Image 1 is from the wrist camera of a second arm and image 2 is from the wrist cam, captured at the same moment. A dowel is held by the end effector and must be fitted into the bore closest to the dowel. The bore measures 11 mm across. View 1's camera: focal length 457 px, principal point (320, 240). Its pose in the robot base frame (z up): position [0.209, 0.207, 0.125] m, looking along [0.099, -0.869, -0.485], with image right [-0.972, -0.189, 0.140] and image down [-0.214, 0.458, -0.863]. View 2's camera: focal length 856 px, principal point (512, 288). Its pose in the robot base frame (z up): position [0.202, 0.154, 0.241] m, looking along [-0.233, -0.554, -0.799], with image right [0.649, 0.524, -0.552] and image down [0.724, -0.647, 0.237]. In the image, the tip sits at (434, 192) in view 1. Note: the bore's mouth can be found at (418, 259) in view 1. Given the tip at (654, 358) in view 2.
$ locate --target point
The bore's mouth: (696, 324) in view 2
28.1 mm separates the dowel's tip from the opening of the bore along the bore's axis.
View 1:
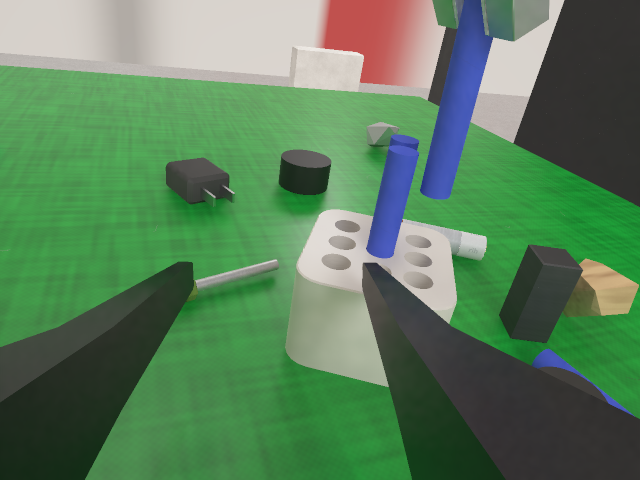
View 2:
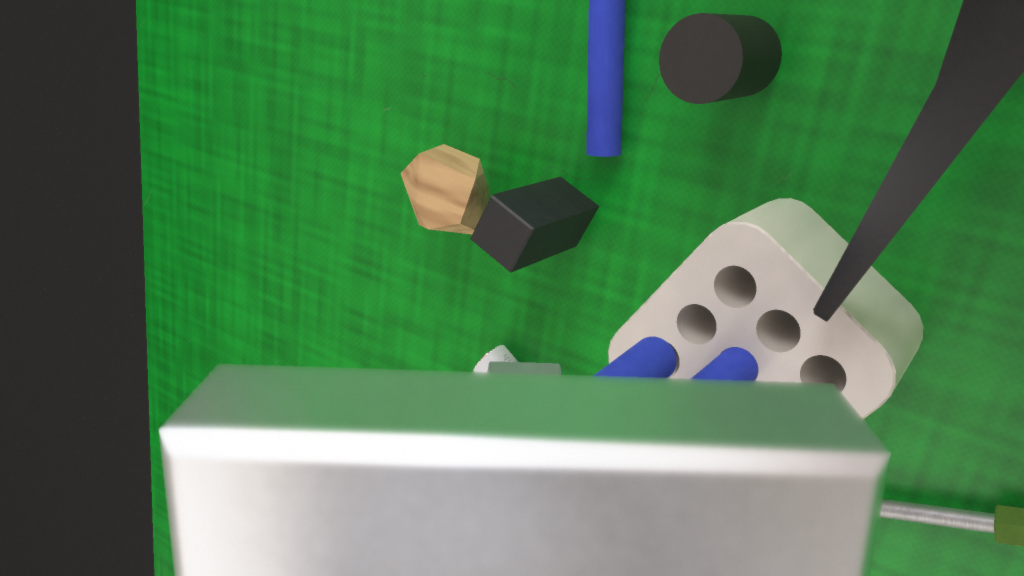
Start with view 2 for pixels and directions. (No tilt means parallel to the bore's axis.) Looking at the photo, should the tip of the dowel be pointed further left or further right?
It should be pointed further right.
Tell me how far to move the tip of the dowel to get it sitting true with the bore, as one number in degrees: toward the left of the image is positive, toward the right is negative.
-3°
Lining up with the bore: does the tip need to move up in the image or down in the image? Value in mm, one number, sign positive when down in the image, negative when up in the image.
-0.1
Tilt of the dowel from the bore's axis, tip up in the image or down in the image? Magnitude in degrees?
1° down
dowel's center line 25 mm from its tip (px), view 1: (452, 123)
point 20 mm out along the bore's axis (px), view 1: (431, 213)
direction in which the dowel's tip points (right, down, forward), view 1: [-0.10, 0.85, 0.52]
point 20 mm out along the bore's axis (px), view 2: (664, 346)
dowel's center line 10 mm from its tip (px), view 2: (638, 371)
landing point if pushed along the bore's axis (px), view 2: (700, 325)
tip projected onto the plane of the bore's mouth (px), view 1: (415, 259)
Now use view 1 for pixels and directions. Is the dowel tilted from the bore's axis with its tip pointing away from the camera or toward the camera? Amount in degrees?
3° away
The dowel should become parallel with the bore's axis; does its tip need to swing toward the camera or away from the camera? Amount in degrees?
3° toward
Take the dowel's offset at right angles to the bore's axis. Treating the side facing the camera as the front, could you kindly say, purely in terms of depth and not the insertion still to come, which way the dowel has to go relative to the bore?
Toward the back
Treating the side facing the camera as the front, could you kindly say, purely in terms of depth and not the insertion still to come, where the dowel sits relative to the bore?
In front of it
